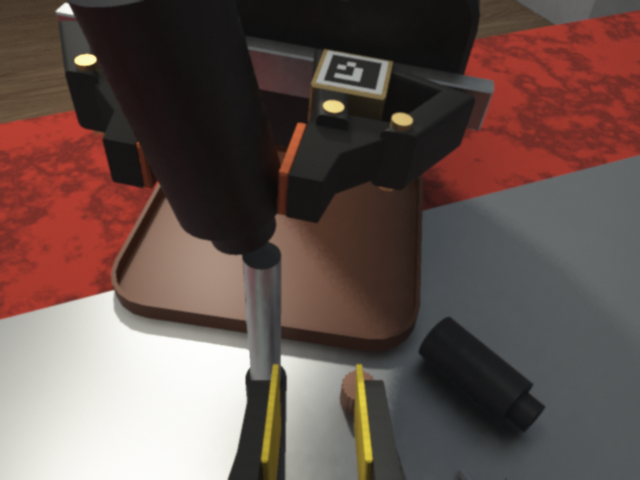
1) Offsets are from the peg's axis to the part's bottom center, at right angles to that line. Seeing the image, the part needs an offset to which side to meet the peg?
The right
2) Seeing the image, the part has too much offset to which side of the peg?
The left
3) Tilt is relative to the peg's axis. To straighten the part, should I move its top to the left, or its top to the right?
Top to the right
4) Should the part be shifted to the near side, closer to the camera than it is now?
Yes
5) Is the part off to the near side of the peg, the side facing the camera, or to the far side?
far
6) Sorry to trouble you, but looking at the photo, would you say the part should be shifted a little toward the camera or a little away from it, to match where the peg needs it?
toward
